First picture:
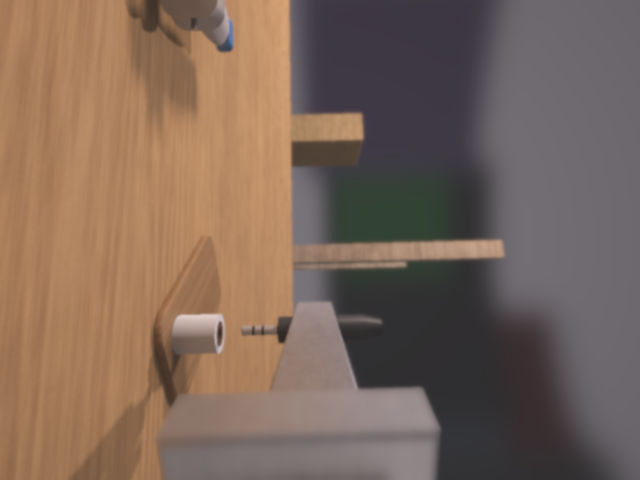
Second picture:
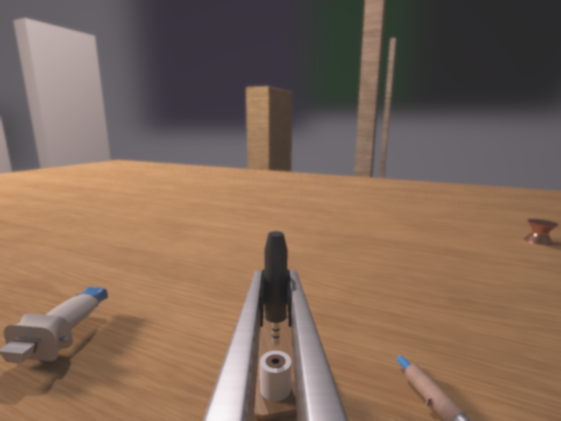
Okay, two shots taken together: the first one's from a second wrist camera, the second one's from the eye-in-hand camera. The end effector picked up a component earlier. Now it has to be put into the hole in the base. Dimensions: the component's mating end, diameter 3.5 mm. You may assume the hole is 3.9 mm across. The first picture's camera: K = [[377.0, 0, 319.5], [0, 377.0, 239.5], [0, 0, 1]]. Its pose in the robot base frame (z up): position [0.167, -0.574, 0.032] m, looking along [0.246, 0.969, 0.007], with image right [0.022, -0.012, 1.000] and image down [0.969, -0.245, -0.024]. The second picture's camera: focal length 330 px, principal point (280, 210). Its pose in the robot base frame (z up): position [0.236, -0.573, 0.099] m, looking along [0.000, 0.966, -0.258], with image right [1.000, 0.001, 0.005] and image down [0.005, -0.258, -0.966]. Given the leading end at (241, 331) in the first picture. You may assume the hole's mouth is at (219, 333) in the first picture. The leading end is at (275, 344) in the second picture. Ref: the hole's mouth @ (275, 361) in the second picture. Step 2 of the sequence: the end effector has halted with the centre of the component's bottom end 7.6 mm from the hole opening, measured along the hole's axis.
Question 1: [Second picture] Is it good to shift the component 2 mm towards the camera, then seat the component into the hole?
Yes. It's already straight, so go ahead.
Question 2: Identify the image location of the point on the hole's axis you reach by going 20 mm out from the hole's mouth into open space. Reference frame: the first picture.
(274, 332)
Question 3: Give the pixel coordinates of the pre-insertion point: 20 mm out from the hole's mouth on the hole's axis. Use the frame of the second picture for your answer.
(275, 322)
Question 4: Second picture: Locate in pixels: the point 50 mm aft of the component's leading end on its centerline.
(275, 238)
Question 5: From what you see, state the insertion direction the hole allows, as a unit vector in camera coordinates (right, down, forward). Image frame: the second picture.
[0.00, 0.97, 0.26]
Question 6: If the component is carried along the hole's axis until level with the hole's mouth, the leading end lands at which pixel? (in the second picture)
(275, 358)
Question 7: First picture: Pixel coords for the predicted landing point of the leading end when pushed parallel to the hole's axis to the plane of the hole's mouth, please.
(221, 331)
